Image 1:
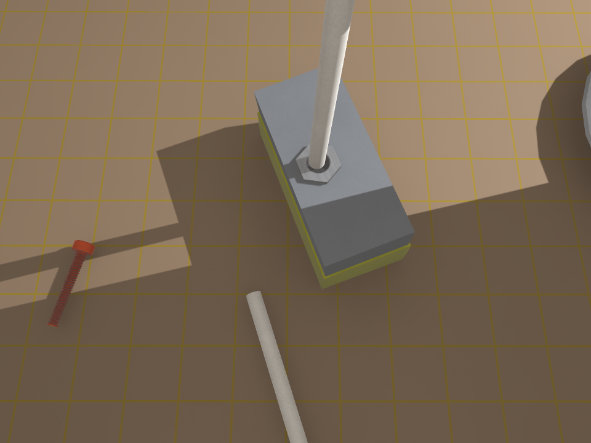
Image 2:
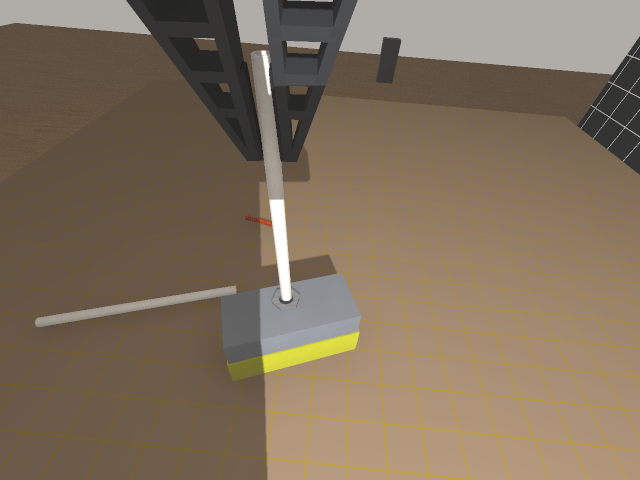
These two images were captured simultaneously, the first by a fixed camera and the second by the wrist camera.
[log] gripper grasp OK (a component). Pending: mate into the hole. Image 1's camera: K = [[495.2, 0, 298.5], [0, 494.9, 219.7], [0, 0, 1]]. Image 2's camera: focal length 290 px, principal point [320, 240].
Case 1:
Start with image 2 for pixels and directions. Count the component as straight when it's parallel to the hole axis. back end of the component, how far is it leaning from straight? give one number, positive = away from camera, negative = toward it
-5°
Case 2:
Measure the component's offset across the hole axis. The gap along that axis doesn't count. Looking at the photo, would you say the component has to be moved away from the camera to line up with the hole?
No
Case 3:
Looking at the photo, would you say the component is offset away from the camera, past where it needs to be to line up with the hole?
Yes
